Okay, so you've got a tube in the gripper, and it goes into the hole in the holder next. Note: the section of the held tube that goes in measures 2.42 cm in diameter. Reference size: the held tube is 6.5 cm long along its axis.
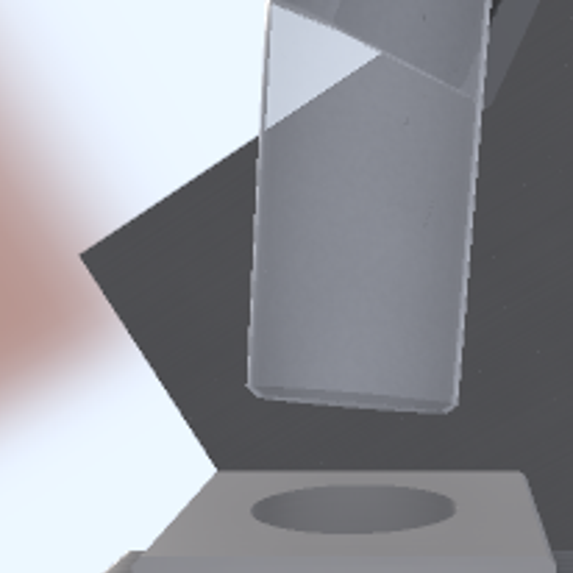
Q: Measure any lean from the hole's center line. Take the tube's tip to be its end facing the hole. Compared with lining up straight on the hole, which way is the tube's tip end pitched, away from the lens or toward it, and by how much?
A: Toward the lens, 10°
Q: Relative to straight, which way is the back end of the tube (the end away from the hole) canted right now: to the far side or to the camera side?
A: Far side
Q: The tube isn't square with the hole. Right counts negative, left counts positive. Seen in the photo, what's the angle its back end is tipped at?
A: -5°
